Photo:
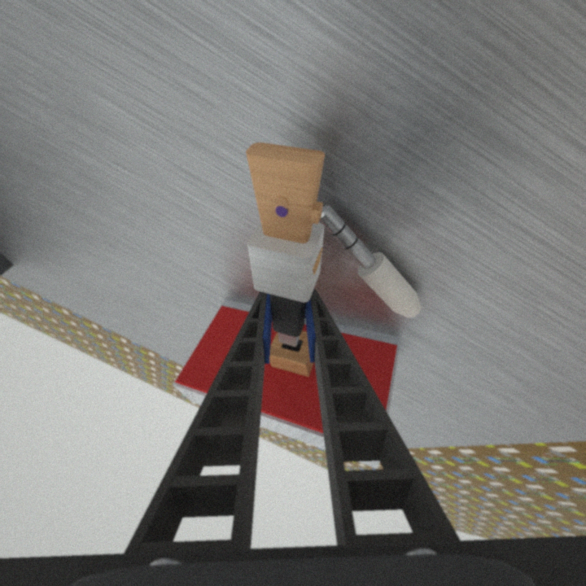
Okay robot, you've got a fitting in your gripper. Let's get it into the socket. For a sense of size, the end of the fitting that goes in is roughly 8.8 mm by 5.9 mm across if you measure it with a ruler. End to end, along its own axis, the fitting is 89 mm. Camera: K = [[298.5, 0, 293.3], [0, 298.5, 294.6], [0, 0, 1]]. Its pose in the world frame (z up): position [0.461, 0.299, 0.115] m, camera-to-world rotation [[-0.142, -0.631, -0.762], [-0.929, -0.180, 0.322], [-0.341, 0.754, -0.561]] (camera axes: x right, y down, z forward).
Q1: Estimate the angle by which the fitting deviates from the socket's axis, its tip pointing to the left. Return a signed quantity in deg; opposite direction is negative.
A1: 8
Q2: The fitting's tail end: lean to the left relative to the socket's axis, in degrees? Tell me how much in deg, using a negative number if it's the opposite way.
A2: -8
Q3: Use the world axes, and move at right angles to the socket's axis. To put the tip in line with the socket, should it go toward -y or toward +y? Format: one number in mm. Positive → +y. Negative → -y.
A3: 1
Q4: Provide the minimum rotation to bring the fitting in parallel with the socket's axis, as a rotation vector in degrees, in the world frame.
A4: [0, -4, 7]
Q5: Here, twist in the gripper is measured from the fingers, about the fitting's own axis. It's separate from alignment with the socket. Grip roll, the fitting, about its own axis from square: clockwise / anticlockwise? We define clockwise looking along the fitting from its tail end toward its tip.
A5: Clockwise
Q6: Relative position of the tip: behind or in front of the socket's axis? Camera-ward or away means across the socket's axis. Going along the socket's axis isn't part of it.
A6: In front
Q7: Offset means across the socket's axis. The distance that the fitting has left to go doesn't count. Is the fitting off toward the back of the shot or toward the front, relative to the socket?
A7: Toward the front
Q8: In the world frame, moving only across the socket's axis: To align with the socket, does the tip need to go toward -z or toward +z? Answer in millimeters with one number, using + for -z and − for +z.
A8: 2
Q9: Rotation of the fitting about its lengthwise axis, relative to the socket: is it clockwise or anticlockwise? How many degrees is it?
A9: 2 degrees anticlockwise
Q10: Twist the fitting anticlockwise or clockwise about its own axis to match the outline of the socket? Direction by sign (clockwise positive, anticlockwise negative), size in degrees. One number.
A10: 2
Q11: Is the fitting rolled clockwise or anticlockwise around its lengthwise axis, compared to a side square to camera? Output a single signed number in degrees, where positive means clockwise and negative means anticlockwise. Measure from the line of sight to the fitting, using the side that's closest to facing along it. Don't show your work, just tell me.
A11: 20
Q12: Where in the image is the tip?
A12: (289, 339)
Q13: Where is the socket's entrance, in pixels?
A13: (292, 344)
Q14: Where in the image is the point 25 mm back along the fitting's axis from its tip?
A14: (288, 307)
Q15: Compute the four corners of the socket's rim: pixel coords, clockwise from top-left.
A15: (285, 336), (303, 340), (299, 352), (280, 347)
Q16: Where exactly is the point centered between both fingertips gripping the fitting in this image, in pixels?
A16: (288, 301)
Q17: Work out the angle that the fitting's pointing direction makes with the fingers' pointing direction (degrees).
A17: 72
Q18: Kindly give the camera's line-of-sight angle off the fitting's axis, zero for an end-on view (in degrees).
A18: 32
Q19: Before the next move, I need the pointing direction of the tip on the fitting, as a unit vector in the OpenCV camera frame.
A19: [0.00, 0.65, 0.76]
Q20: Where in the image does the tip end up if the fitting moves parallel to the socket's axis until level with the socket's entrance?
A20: (291, 348)
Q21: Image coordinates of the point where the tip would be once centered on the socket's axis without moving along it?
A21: (289, 335)
